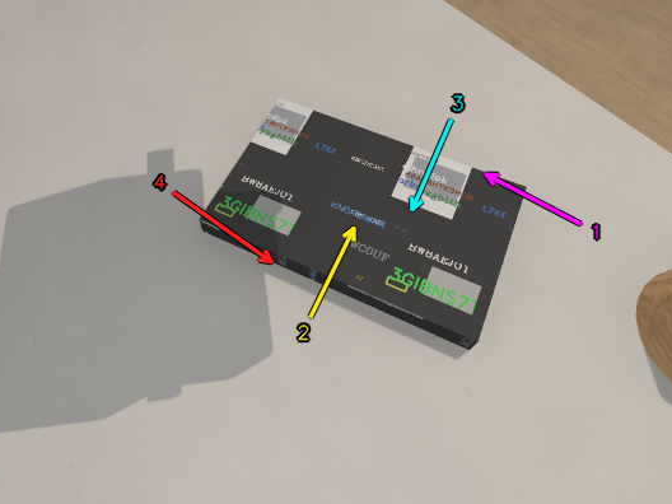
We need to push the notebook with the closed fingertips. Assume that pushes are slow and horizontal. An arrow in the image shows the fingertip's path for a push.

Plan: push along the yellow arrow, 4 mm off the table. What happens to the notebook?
It slides along with almost no turn.
